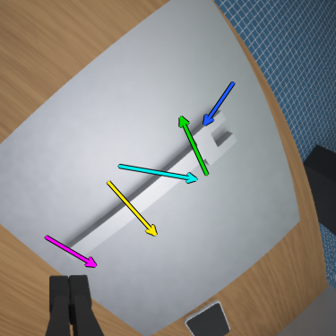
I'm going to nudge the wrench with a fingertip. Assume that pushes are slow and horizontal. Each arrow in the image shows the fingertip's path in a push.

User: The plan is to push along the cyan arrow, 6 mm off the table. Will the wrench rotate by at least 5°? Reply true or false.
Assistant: true
